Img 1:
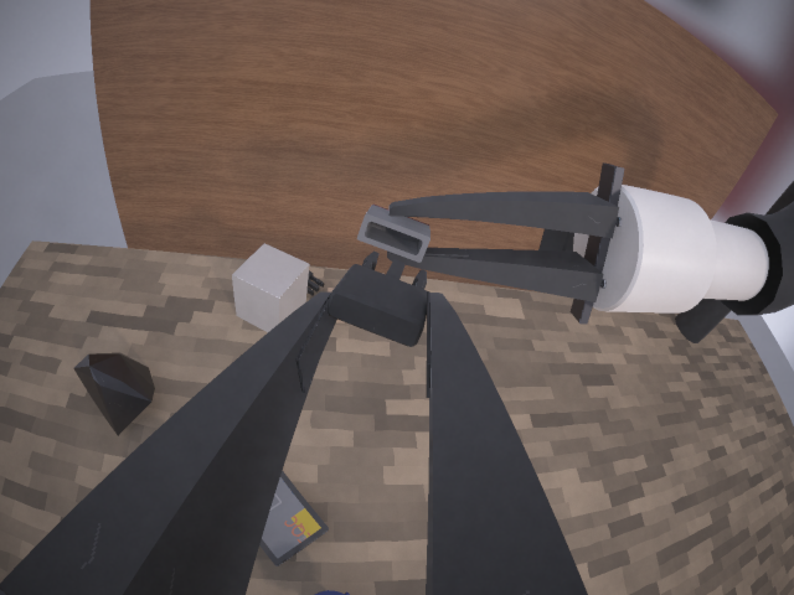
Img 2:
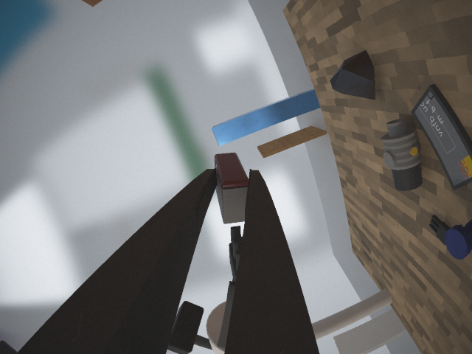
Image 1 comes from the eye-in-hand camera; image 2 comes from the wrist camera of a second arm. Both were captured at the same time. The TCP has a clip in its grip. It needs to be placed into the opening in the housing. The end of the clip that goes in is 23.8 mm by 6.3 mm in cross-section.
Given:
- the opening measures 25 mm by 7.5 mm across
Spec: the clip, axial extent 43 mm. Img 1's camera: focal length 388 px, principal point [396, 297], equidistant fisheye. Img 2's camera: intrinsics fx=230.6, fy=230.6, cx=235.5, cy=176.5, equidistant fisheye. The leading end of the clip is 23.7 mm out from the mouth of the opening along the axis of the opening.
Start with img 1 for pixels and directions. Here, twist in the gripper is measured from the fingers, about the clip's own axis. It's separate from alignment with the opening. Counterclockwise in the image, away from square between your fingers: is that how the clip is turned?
No
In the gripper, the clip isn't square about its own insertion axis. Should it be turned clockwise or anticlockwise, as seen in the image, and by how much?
anticlockwise, 20°
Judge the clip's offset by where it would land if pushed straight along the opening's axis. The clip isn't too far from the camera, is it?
Yes, it is.
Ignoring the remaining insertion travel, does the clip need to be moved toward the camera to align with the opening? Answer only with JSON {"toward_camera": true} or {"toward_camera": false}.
{"toward_camera": true}
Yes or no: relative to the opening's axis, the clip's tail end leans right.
No
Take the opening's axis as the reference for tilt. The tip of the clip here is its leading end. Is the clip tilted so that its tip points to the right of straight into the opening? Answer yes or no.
yes
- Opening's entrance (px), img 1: [393, 238]
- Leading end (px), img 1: [397, 268]
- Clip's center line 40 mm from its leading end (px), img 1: [375, 316]
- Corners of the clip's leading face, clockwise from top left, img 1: [373, 250], [426, 271], [420, 285], [368, 265]
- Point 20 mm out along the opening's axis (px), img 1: [389, 252]
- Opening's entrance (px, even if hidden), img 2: [230, 204]
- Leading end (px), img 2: [238, 239]
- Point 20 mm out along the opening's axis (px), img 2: [231, 230]
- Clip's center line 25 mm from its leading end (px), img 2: [238, 261]
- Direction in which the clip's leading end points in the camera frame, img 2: [-0.01, -0.80, -0.60]
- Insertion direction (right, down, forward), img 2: [0.00, -0.85, -0.52]
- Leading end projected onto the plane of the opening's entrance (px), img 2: [238, 208]
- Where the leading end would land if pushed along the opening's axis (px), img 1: [401, 249]
